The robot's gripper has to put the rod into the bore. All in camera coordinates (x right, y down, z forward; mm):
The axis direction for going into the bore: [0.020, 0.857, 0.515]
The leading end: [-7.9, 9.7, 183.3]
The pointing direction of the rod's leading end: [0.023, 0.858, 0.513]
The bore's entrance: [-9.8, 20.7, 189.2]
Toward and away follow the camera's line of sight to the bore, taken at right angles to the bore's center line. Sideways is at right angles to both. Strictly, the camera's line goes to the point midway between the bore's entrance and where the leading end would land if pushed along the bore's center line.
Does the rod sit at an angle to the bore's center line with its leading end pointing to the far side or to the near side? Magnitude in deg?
0°
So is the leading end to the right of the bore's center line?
Yes
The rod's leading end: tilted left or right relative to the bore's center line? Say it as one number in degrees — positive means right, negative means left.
0
